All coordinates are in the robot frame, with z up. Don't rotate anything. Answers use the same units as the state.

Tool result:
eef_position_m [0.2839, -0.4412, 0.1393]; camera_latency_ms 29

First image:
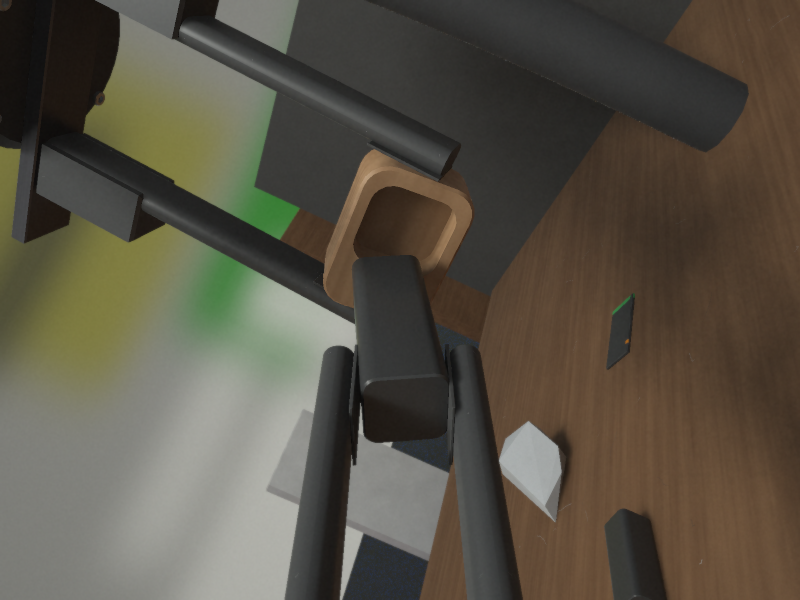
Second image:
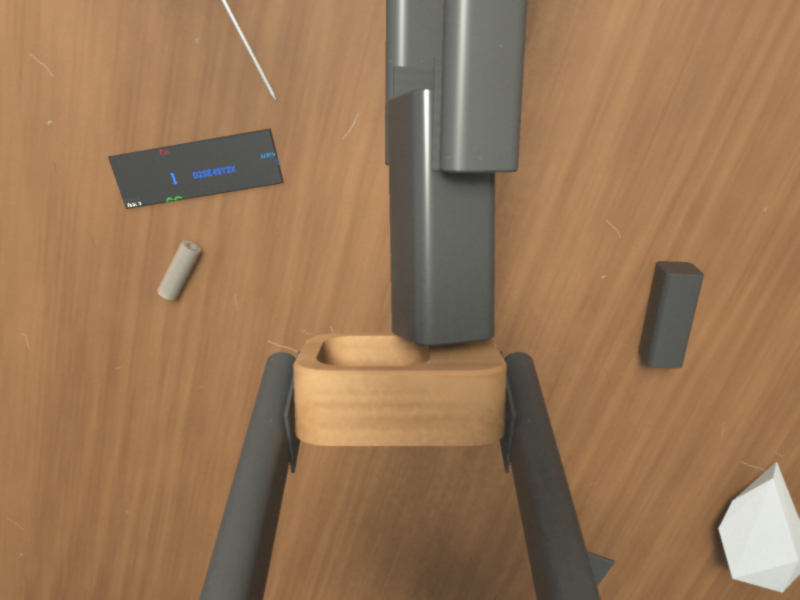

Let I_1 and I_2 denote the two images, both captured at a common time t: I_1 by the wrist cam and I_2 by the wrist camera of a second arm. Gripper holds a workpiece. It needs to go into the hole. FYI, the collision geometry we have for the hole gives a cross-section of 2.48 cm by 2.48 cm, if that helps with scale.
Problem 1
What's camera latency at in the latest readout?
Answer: 29 ms
